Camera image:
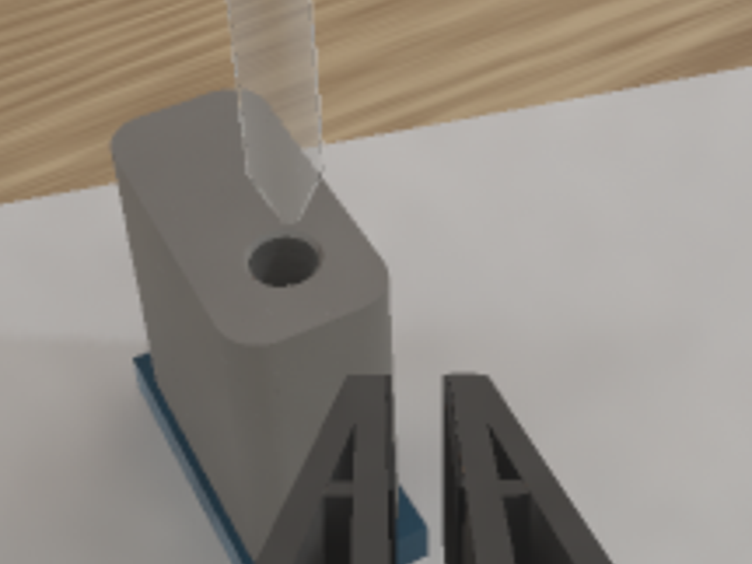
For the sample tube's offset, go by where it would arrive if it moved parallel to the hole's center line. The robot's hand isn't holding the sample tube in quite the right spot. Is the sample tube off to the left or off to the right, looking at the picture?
It's off to the right.

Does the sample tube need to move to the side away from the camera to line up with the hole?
Yes
